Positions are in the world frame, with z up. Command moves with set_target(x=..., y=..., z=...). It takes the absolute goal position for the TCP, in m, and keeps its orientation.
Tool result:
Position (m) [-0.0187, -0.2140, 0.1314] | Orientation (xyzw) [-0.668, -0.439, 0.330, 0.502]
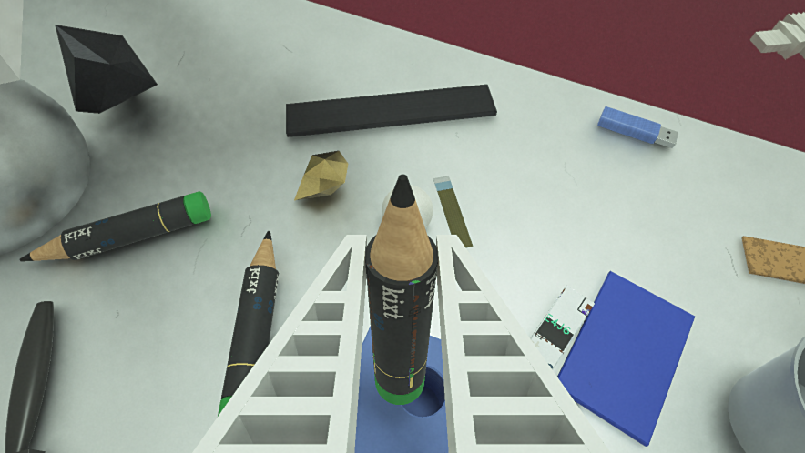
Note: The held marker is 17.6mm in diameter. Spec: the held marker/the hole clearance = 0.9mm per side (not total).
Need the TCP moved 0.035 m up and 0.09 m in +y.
set_target(x=-0.0187, y=-0.1240, z=0.1664)
